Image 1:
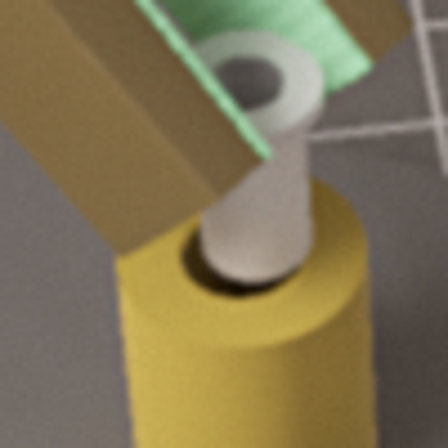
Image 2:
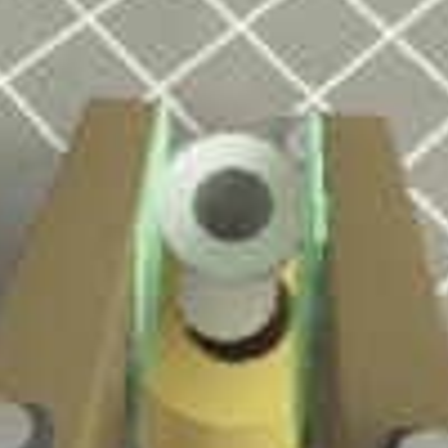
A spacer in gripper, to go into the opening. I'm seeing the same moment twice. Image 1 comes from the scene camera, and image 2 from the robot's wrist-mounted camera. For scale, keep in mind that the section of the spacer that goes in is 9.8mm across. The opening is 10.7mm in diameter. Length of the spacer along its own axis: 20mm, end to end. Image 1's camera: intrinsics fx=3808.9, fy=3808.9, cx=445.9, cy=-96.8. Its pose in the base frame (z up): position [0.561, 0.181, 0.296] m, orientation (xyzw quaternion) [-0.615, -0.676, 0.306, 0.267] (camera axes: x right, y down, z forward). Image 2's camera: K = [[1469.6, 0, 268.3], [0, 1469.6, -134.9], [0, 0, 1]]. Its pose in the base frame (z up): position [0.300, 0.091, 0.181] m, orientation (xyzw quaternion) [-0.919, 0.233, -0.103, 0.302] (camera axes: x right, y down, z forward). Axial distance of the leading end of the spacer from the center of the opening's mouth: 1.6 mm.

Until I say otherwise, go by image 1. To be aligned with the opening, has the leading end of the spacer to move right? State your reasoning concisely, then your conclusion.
Leading end at (257, 239), opening at (242, 252)
Gap along the axis ≈ 1.6 mm
Pushed straight in, it lands at (258, 251)
Its miss has a component of 16.0 px right
Scale that way ≈ 11.0 px/mm
Offset = 16.0 / 11.0 = 1.5 mm
Final answer: No
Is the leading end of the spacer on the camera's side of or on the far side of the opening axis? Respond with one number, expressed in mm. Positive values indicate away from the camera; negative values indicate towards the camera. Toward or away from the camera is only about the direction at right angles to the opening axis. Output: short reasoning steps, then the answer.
Image 1: leading end at (257, 239), opening at (242, 252)
Image 2: leading end at (226, 289), opening at (235, 306)
Let g be the gap along the axis, d the offset away from image 1's camera, and s the offset to the right in image 1
s ≈ 1.5 mm
In image 1 it looks 1.1 mm out along the axis: 0.68 g + 0.73 d = 1.1
In image 2 it looks 1.5 mm out along the axis: 0.35 g - 0.66 d + 0.67 s = 1.5
Solving: g = 1.5 mm, d = 0.1 mm
Final answer: 0.1
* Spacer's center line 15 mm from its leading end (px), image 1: (248, 123)
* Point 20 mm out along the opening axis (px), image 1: (230, 97)
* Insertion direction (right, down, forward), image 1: [0.02, 0.74, 0.67]
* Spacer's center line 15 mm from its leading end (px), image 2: (231, 227)
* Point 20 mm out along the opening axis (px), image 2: (242, 223)
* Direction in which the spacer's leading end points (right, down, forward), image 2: [-0.05, 0.60, 0.80]
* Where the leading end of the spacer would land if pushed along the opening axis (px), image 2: (226, 295)
